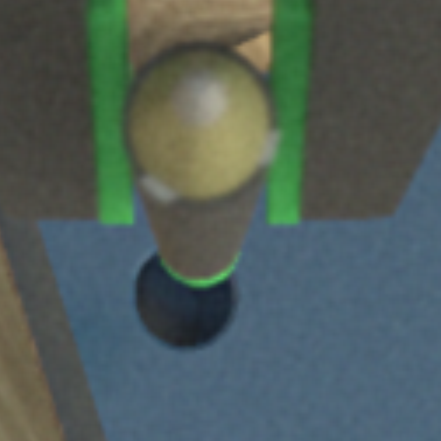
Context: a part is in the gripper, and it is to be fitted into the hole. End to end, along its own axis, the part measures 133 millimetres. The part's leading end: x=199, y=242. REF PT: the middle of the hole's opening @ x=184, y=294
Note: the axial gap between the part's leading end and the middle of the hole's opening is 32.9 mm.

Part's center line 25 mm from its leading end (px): x=199, y=228
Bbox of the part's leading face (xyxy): [167, 209, 231, 275]
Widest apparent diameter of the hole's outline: 104 px
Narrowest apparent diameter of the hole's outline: 98 px
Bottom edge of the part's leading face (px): x=199, y=275
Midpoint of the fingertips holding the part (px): x=199, y=188
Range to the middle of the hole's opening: 27.7 cm
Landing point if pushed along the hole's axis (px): x=146, y=291
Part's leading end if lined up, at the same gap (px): x=243, y=246
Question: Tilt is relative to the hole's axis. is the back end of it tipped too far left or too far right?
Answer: left
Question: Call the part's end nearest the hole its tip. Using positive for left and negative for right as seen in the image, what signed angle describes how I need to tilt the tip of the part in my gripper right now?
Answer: 11°
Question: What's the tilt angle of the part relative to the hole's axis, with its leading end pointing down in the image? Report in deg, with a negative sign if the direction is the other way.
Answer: -7
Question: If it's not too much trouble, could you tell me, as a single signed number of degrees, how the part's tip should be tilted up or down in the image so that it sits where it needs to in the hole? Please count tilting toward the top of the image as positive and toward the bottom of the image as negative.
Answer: -7°
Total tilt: 13°
